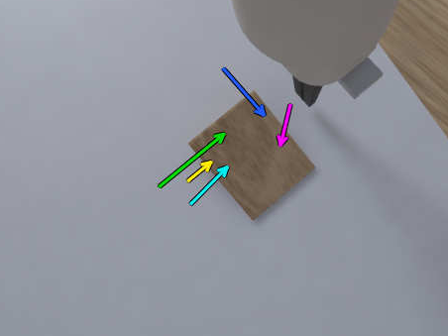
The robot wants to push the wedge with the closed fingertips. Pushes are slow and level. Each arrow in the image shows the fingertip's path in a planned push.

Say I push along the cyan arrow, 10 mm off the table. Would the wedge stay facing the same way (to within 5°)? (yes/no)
yes
